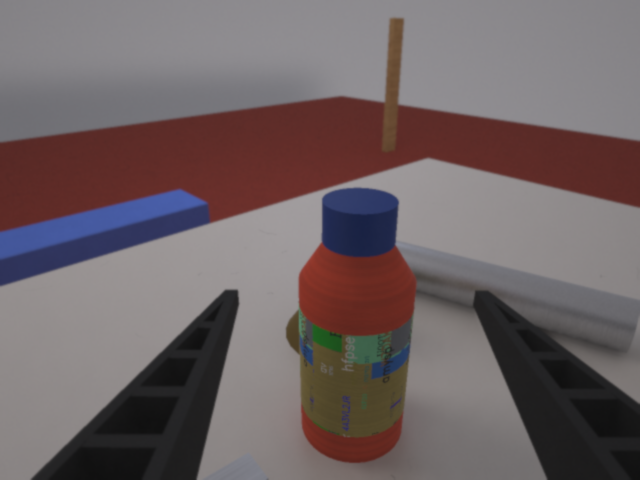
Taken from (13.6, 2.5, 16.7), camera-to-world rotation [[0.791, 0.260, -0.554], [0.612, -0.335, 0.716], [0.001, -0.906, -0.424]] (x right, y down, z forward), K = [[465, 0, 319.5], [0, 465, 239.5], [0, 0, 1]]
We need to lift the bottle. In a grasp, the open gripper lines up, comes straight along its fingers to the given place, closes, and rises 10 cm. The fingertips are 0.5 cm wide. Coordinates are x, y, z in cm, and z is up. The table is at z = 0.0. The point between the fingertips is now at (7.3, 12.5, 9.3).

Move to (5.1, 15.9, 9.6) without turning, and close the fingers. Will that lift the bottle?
Yes

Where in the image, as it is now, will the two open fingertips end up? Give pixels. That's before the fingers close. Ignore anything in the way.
(267, 232) and (454, 232)
